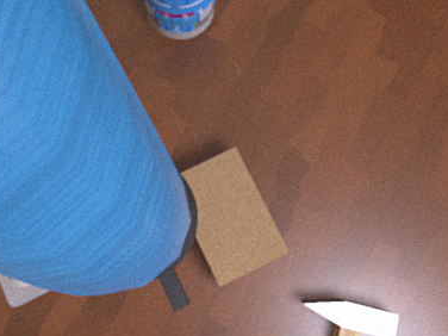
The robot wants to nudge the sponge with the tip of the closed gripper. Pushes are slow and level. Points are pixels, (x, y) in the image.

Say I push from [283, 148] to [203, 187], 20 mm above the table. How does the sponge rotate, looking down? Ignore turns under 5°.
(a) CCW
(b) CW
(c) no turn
a

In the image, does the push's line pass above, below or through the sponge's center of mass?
Above it
